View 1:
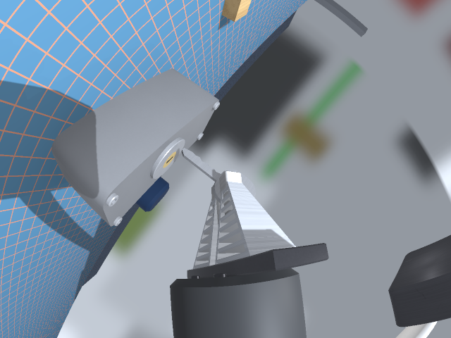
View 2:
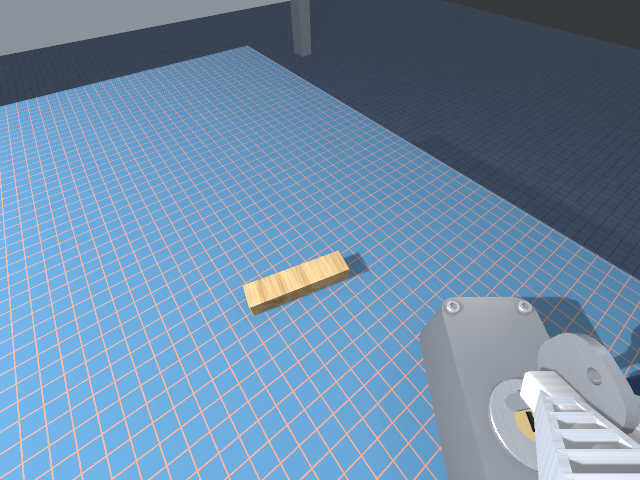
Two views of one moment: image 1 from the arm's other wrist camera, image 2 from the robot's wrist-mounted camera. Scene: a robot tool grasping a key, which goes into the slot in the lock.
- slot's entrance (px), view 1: [169, 159]
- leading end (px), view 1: [182, 149]
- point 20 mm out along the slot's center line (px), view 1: [196, 180]
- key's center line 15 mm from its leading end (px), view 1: [203, 165]
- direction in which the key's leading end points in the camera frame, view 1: [-0.79, -0.61, -0.02]
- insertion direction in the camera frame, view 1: [-0.79, -0.61, -0.02]
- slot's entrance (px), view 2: [532, 421]
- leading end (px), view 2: [508, 402]
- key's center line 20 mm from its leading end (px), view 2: [540, 393]
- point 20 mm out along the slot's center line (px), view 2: [568, 415]
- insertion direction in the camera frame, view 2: [0.00, 0.62, 0.79]
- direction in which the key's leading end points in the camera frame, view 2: [0.00, 0.62, 0.79]
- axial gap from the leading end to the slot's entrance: 3.2 mm
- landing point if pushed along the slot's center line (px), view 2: [503, 404]
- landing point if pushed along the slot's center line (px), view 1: [178, 146]
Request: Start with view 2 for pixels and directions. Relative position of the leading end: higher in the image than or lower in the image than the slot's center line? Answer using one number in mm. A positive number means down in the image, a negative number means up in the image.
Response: -6.9
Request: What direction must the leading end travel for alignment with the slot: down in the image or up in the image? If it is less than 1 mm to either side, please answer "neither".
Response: down
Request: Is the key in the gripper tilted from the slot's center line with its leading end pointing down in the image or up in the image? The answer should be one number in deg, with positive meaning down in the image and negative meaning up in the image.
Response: 0
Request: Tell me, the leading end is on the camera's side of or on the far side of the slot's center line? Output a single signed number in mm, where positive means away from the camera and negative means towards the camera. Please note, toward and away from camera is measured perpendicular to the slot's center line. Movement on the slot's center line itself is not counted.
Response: -7.1
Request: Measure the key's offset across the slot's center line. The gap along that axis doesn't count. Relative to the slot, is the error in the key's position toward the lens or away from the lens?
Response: Toward the lens
